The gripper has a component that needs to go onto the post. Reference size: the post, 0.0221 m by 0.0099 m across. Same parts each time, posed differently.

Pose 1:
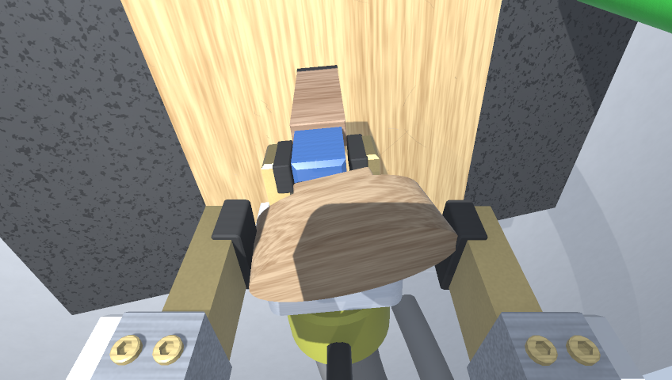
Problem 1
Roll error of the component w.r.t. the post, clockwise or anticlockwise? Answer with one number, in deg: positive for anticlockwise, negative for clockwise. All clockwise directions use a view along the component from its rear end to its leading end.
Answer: 5
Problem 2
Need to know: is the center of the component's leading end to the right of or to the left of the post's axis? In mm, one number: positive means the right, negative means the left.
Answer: 5.7
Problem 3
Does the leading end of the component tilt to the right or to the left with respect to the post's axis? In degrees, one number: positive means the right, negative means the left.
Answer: -6
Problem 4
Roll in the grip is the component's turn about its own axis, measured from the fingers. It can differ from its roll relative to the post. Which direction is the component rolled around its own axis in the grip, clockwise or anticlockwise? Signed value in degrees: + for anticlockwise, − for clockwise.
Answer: 11
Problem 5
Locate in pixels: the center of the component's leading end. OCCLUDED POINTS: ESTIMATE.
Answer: (335, 193)
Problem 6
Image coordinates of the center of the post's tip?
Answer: (319, 173)

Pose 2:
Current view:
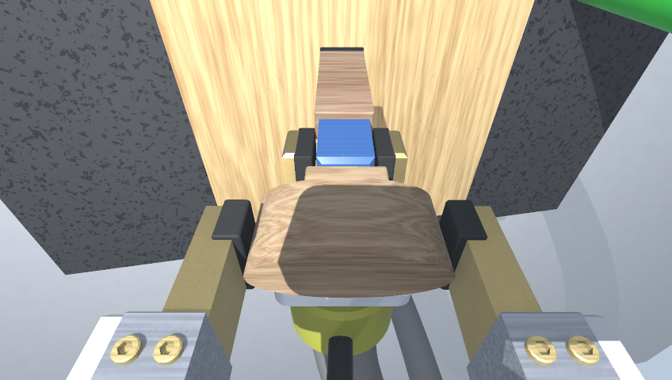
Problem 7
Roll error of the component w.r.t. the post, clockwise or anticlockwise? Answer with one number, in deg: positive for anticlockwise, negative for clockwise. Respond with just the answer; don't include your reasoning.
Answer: 0
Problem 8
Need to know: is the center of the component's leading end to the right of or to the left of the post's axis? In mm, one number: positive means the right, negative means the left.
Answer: 0.0
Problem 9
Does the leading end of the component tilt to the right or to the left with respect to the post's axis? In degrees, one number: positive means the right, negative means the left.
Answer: 0
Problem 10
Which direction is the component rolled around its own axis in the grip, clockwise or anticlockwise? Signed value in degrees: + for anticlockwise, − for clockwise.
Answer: 0
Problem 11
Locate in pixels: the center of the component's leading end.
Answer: (345, 183)
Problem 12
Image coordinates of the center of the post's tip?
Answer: (345, 170)

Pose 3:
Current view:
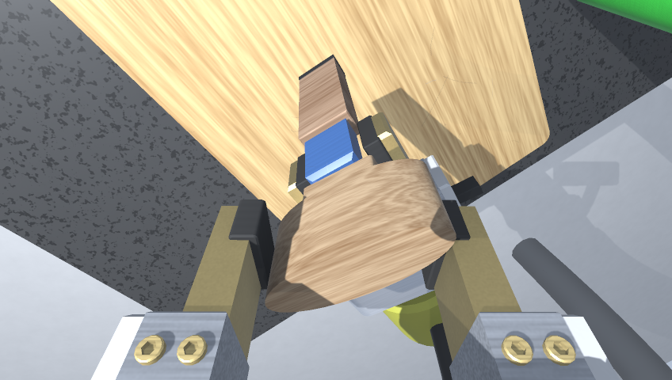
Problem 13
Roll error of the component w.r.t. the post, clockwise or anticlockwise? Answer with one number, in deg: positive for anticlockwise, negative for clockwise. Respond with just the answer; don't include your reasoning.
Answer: 0
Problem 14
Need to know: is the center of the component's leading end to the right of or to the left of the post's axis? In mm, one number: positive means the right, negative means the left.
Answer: 3.7
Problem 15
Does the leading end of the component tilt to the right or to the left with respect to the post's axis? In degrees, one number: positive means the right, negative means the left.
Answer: 4
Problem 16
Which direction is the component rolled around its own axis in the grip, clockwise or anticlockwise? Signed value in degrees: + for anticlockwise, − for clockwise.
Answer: 31
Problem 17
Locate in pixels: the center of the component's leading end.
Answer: (347, 187)
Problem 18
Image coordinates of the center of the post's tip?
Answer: (335, 176)

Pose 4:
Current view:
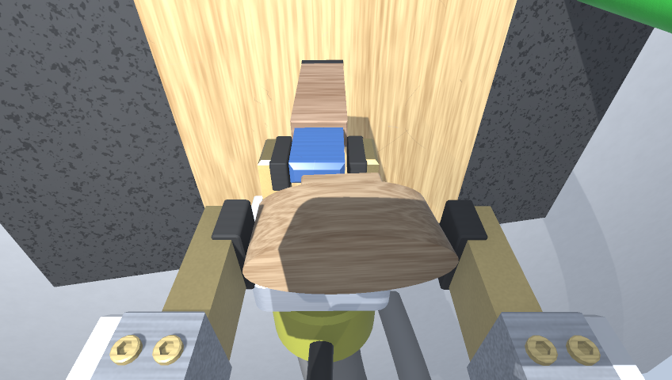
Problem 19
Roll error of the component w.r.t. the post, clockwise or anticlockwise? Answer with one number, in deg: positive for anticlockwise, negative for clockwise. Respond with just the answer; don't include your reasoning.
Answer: 0
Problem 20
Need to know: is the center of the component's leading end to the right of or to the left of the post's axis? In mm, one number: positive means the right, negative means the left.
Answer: 9.1
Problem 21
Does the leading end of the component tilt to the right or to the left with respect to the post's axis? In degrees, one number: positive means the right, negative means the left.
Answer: -3
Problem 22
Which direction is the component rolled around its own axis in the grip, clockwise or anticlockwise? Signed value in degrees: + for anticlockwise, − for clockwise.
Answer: 0
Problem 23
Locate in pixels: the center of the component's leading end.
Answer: (340, 192)
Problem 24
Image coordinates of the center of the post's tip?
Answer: (317, 175)

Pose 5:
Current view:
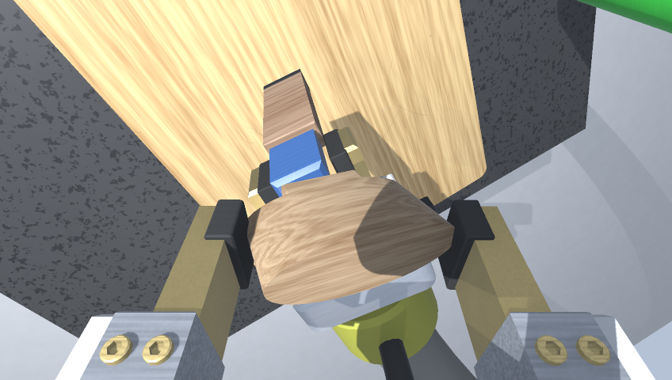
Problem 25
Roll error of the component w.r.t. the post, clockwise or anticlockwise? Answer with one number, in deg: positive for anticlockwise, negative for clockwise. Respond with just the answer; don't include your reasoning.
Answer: -22
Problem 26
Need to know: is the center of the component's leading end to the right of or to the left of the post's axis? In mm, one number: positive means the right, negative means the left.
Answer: 6.4
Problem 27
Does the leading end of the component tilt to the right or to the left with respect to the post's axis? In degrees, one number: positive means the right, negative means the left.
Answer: -13
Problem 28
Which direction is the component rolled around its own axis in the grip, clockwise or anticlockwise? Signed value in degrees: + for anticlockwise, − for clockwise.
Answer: 3
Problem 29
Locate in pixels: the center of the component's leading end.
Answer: (320, 196)
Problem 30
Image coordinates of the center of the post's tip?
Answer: (301, 183)

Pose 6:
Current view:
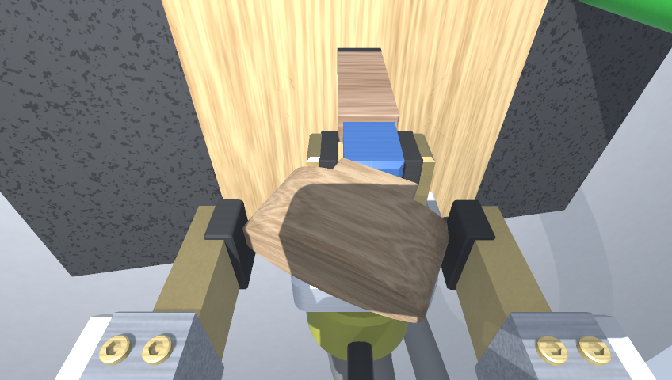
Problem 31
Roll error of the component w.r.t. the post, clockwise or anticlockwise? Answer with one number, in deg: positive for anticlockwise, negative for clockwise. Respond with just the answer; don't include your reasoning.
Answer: -4
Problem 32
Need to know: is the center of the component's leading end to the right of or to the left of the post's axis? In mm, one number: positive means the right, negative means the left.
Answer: 0.0
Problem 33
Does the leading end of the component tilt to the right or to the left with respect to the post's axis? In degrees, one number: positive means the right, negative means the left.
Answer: 26
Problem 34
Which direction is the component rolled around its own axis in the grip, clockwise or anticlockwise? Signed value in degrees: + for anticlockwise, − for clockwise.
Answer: -4
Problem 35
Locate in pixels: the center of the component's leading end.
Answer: (375, 186)
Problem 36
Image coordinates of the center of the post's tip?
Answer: (373, 174)
